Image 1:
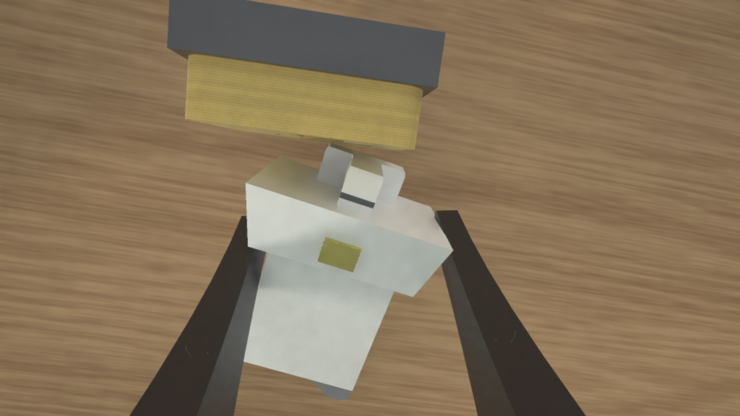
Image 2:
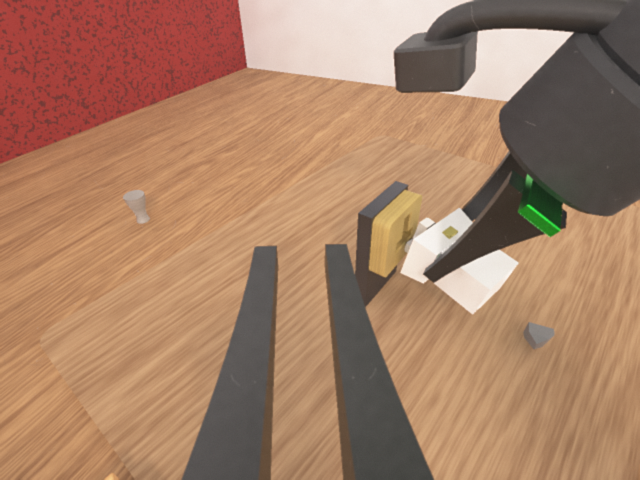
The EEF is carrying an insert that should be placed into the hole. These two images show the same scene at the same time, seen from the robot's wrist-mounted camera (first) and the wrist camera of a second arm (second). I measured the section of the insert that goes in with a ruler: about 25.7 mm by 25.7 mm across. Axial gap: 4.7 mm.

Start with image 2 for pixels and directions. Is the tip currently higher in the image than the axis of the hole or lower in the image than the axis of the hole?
Higher
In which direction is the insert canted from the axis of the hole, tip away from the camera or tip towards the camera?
Away
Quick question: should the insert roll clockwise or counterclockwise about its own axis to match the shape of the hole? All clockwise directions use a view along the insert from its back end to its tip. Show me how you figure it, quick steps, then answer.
Across its tip, its midline runs from [414, 242] to [422, 220]
Matched to the hole, that would run from [413, 242] to [423, 219]
So it's rolled about 2° counterclockwise
Answer: Clockwise
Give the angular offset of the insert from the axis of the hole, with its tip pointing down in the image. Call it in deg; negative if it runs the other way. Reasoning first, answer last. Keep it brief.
Tip at [418, 231]
50 mm back along its center line: [473, 272]
If it were straight, that would be at [483, 256]
The difference has a component of 18.7 px down in the image
At about 1.42 px/mm, that's 18.7 / 1.42 = 13.2 mm
Its back end leans asin(13.2 / 50) = 15° that way, so its tip points up in the image
Answer: -15
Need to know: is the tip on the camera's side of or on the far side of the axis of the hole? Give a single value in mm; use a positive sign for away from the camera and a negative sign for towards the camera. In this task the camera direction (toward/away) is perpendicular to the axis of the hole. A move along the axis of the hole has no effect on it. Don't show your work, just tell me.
14.7
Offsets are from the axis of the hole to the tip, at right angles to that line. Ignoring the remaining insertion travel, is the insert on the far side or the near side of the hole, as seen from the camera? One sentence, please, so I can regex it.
It is on the far side.
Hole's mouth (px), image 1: [323, 139]
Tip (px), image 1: [367, 162]
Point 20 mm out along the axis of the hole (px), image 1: [315, 212]
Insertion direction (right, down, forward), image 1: [0.13, -0.98, -0.14]
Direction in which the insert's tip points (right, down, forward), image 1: [0.33, -0.90, -0.29]
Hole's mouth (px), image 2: [406, 230]
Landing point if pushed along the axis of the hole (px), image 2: [412, 229]
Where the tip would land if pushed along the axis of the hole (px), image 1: [369, 146]
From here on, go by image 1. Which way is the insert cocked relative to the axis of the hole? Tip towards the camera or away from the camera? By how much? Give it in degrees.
Towards, 10°
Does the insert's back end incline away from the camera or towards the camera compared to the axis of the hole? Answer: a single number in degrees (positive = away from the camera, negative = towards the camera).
10
